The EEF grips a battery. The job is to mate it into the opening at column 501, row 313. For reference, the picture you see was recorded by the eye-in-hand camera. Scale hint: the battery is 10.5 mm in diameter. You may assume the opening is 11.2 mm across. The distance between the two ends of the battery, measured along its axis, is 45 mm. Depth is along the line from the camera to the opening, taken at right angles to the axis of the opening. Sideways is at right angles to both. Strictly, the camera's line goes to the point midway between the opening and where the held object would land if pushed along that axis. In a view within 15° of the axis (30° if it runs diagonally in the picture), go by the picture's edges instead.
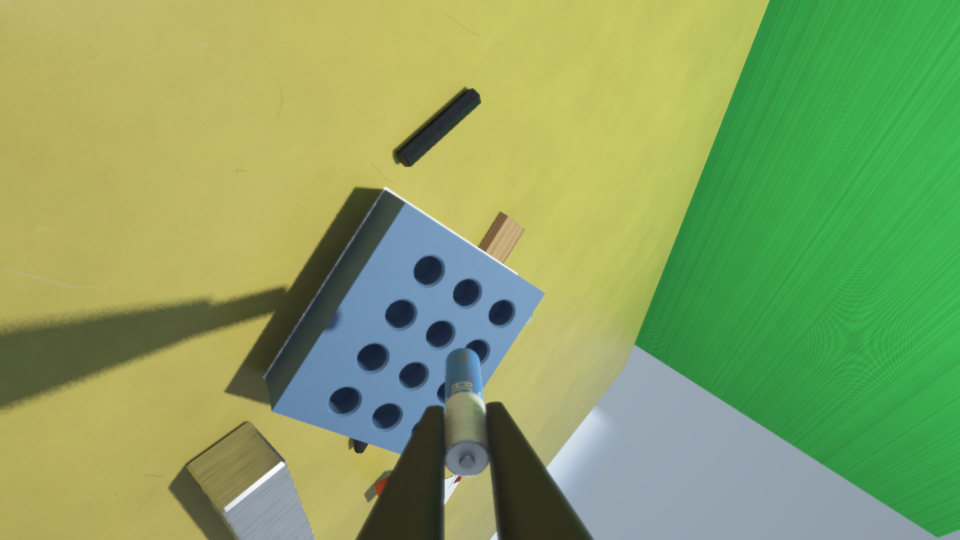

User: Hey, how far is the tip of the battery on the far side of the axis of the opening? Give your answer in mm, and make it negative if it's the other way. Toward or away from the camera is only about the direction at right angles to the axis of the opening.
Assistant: -28.1
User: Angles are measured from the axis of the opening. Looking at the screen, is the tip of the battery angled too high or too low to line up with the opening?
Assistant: Too high
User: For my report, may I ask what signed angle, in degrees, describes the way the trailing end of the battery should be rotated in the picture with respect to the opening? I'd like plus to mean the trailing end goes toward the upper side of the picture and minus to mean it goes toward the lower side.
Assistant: +16.8°
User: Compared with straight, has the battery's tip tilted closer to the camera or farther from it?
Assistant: Farther from the camera.
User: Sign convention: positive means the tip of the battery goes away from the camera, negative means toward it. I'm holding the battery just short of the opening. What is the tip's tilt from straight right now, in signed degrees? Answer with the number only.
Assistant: 15.2
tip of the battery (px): (462, 362)
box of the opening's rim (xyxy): [489, 300, 513, 326]
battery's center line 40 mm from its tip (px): (466, 448)
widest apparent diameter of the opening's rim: 28 px
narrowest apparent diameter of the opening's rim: 22 px
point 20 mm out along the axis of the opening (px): (526, 334)
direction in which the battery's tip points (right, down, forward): [-0.05, -0.34, 0.94]
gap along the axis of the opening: 40.0 mm
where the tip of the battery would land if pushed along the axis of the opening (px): (419, 313)
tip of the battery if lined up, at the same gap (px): (556, 358)
